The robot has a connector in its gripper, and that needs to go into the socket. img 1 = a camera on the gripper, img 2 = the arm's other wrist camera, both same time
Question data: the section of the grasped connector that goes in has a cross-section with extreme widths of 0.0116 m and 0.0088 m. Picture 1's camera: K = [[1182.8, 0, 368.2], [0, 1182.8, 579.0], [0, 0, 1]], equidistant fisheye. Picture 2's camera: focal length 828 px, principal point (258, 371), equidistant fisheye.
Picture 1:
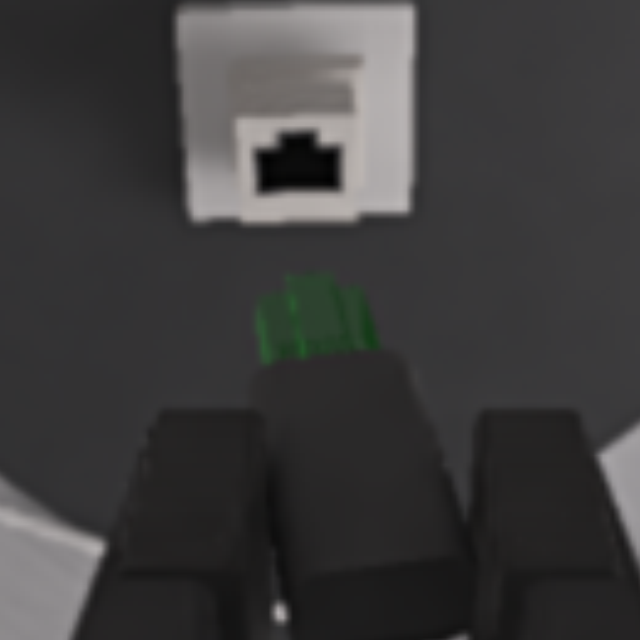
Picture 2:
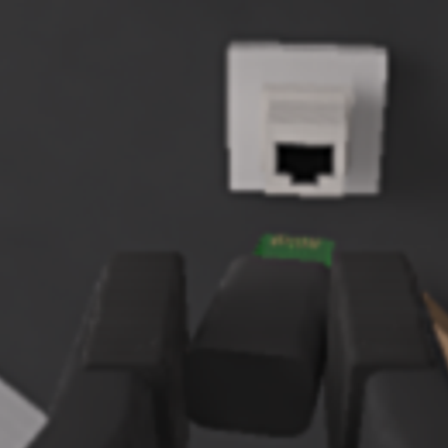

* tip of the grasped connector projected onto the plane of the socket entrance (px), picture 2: (300, 159)
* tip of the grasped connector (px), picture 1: (309, 313)
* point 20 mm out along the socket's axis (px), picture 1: (299, 228)
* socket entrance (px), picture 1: (298, 169)
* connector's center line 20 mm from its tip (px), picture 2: (278, 307)
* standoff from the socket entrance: 42 mm
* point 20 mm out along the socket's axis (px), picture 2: (304, 199)
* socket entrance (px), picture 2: (305, 159)
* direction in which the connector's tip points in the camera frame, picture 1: [-0.18, -0.74, 0.65]
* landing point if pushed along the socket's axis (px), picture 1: (305, 169)
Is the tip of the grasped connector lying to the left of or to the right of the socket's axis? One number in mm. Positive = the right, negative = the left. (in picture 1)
1
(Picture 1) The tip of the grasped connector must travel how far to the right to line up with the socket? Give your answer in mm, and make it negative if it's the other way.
-1
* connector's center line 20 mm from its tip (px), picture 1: (339, 427)
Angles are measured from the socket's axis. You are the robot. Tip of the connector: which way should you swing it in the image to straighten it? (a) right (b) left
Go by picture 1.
a
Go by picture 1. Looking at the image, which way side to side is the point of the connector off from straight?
Left
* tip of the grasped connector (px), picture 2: (297, 255)
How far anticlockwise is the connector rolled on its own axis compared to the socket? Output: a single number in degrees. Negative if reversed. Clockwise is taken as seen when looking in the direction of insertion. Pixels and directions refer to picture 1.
0
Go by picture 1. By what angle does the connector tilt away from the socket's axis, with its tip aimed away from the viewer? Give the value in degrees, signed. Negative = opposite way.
-6
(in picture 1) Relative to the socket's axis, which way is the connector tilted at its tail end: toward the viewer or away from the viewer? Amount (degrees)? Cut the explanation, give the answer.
6 deg away
